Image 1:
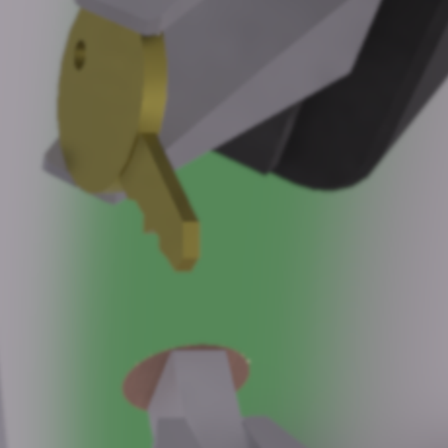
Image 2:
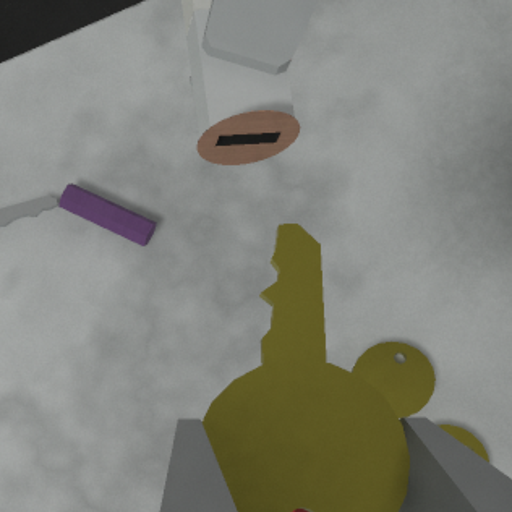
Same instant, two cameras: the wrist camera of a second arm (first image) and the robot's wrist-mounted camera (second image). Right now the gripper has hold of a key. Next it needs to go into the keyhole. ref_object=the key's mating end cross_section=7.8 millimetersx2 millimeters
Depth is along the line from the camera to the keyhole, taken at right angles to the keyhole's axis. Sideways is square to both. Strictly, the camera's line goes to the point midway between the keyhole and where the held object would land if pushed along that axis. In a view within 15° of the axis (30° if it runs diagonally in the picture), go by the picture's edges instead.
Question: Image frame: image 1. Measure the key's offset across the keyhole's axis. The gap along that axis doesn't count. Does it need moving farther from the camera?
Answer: Yes.
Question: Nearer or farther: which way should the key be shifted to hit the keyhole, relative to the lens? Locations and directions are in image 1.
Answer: Farther
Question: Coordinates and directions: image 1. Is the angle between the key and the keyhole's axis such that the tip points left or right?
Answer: right
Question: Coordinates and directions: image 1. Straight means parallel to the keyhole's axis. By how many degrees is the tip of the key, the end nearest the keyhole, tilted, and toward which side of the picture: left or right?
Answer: 9° to the right
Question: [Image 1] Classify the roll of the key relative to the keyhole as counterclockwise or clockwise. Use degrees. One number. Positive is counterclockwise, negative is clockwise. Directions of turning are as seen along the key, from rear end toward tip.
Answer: 9
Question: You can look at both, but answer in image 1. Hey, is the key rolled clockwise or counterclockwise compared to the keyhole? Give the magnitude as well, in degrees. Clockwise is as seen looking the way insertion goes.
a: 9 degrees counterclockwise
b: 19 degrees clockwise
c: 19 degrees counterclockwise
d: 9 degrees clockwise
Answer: a
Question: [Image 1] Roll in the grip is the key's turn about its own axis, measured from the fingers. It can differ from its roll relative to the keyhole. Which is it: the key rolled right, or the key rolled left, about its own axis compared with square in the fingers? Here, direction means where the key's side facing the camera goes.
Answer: right
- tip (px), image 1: [187, 264]
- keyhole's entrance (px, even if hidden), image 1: [185, 380]
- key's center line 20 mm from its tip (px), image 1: [133, 149]
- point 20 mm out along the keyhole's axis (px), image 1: [156, 244]
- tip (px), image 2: [287, 226]
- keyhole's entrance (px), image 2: [247, 138]
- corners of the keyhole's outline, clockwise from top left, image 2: [219, 135], [281, 131], [275, 142], [214, 146]
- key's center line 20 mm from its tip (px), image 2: [294, 376]
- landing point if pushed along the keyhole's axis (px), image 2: [271, 129]
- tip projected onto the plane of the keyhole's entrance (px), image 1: [209, 366]
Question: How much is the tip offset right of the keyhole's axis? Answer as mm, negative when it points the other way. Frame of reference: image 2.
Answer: 3
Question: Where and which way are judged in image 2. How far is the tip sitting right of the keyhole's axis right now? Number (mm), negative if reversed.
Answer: 3
